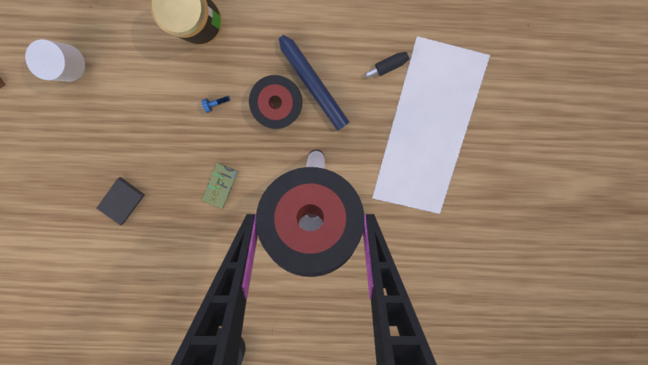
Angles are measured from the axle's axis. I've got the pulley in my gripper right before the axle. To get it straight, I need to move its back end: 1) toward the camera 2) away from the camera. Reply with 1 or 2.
2

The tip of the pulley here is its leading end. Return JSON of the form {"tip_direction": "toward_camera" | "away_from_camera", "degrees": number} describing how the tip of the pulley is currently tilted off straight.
{"tip_direction": "away_from_camera", "degrees": 32}

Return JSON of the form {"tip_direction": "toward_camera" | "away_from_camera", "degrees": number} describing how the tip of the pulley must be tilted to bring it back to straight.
{"tip_direction": "toward_camera", "degrees": 32}

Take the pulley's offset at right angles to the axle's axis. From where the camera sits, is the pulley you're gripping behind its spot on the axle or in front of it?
Behind
